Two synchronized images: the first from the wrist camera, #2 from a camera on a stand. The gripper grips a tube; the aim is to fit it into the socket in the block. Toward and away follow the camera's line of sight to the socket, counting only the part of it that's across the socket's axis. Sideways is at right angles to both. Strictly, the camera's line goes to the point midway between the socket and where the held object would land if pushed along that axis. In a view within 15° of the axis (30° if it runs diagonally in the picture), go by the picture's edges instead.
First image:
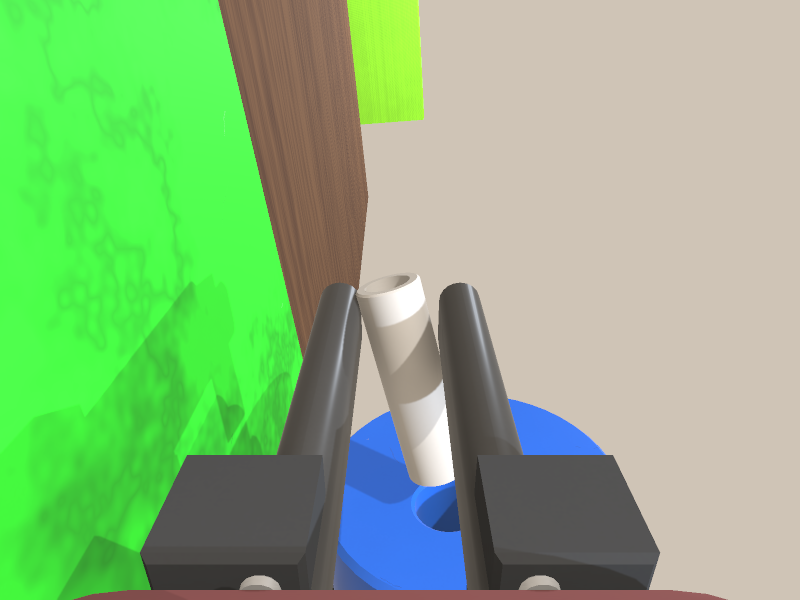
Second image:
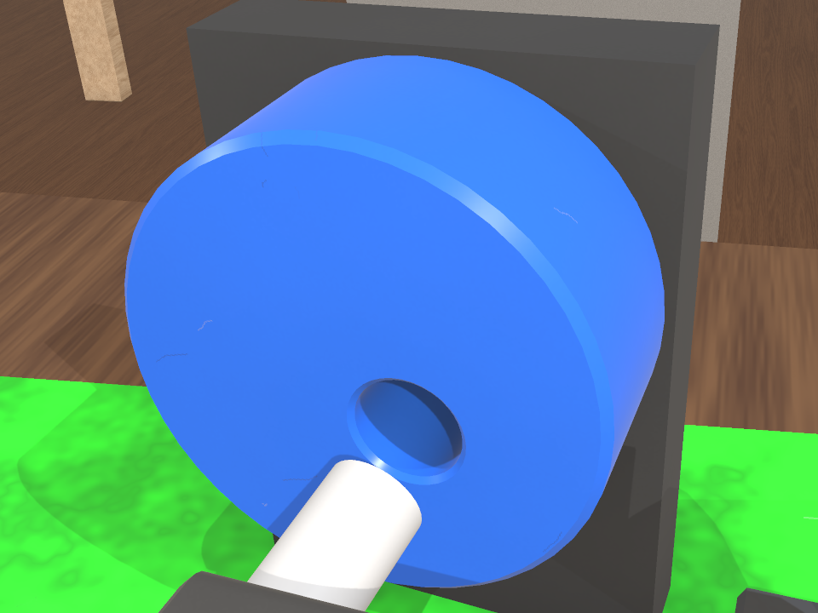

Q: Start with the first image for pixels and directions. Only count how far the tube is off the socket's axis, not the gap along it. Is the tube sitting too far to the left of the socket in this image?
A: Yes
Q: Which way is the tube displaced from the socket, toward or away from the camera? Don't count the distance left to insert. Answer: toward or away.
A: toward
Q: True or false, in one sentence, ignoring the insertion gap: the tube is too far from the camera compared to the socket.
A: False, it is not too far from the camera.
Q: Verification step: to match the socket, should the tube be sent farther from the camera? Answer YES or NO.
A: YES
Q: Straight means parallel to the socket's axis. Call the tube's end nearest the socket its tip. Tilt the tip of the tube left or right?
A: Left
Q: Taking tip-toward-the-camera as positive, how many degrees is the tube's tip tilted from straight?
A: 7 degrees
